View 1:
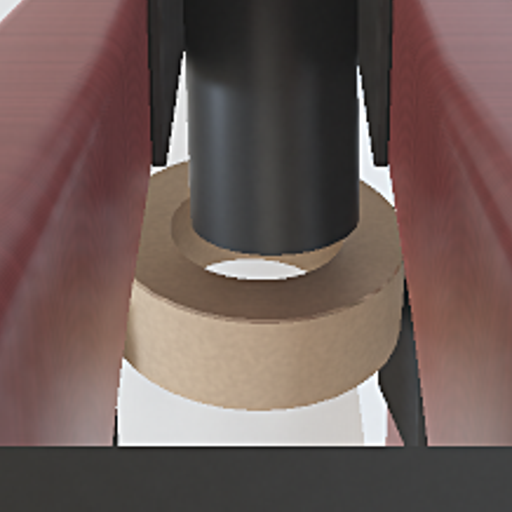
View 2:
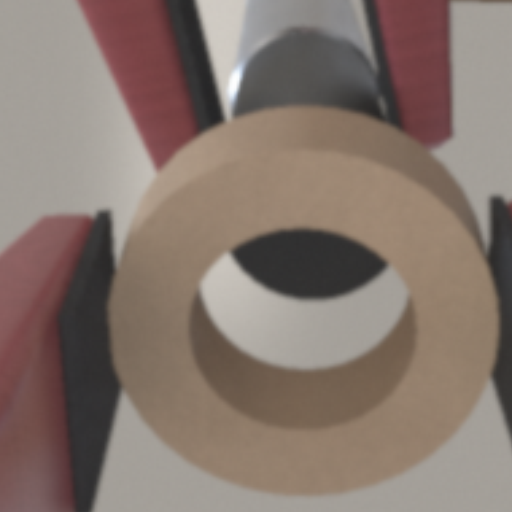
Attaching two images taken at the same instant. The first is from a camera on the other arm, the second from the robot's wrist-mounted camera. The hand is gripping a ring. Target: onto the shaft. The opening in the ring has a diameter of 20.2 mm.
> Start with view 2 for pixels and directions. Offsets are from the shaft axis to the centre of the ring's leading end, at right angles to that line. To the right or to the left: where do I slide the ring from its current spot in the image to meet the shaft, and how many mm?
To the right, 1.2 mm
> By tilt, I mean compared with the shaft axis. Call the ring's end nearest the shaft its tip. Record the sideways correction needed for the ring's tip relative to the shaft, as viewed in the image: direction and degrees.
Left, 2°
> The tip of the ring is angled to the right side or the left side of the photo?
It is angled to the right side.
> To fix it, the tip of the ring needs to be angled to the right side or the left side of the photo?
It needs to be angled to the left side.
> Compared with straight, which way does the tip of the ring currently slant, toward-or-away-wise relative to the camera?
Toward the camera
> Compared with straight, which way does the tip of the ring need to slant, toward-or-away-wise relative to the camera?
Away from the camera
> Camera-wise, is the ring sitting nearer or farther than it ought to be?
farther
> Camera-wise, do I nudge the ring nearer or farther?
nearer
